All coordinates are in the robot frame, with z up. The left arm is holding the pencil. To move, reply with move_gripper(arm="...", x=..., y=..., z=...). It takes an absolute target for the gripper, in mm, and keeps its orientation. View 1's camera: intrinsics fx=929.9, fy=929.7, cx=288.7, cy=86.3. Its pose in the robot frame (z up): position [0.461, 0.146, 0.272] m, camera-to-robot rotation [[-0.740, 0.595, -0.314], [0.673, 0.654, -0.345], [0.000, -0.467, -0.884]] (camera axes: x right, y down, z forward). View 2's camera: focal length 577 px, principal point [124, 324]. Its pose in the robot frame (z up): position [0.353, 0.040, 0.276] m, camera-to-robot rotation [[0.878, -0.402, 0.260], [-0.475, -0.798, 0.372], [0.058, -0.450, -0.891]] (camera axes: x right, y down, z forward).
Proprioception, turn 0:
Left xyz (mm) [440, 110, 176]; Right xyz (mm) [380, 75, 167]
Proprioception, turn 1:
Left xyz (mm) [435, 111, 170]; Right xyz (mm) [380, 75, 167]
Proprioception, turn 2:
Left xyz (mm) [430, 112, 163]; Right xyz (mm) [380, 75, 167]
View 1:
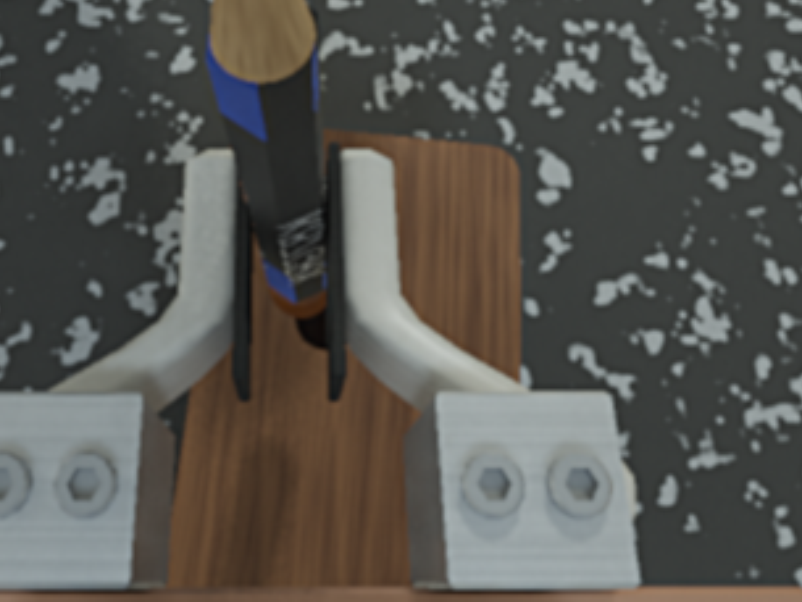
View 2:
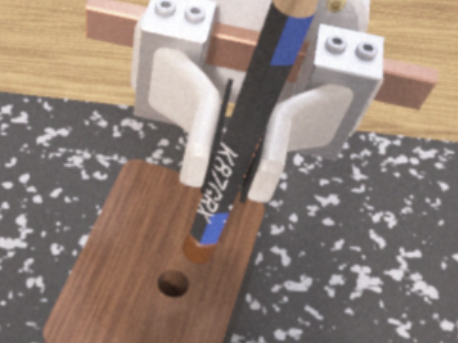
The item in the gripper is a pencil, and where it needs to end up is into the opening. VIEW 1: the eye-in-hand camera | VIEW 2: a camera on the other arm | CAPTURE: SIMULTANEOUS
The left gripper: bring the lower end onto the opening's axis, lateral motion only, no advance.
move_gripper(arm="left", x=426, y=115, z=163)

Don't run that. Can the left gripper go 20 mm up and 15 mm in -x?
move_gripper(arm="left", x=415, y=112, z=183)
